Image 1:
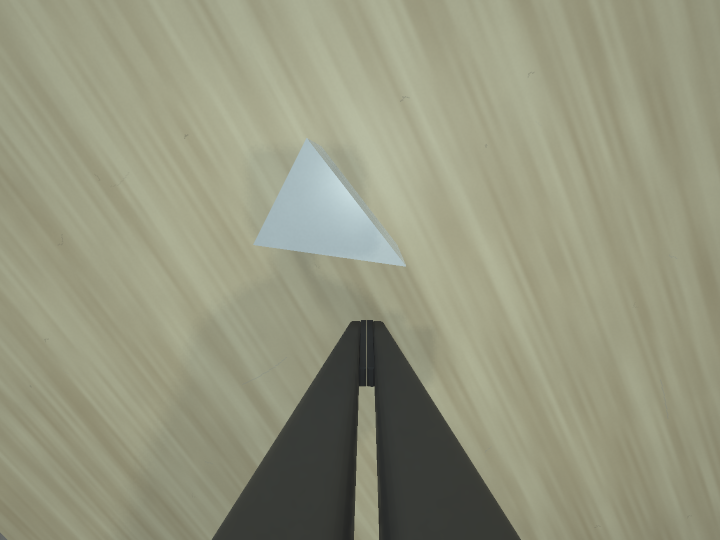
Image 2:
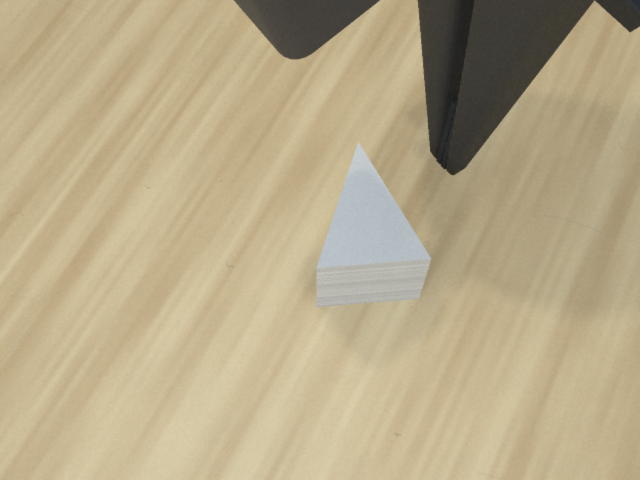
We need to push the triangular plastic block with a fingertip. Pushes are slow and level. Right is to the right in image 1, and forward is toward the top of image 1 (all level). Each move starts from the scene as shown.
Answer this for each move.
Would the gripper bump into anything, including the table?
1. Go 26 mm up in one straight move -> No.
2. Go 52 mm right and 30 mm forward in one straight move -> No.
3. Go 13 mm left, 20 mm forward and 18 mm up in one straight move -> No.
